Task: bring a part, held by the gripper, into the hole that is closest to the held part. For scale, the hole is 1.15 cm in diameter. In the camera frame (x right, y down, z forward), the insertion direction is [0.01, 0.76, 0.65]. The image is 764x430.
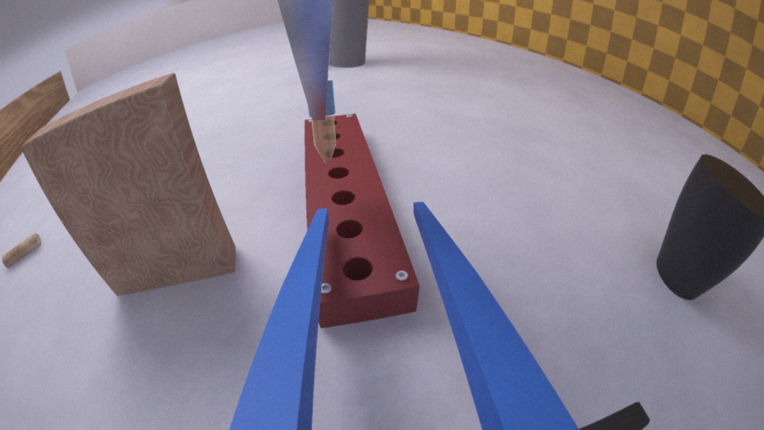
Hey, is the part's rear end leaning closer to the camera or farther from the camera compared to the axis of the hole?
Farther
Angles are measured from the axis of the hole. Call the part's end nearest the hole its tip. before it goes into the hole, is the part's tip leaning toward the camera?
yes
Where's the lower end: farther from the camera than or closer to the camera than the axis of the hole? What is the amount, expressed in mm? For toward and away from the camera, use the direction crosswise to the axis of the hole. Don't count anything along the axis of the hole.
0.1 mm closer
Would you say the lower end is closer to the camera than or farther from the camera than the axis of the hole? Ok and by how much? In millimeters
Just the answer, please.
0.1 mm closer
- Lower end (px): (327, 162)
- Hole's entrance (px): (343, 197)
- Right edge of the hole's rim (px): (354, 195)
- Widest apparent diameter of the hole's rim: 23 px
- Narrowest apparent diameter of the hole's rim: 14 px
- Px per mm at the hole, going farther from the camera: 1.2
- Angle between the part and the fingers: 30.5 degrees
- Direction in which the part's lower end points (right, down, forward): [0.05, 0.89, 0.45]
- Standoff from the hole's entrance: 20.8 mm
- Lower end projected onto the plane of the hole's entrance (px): (332, 198)
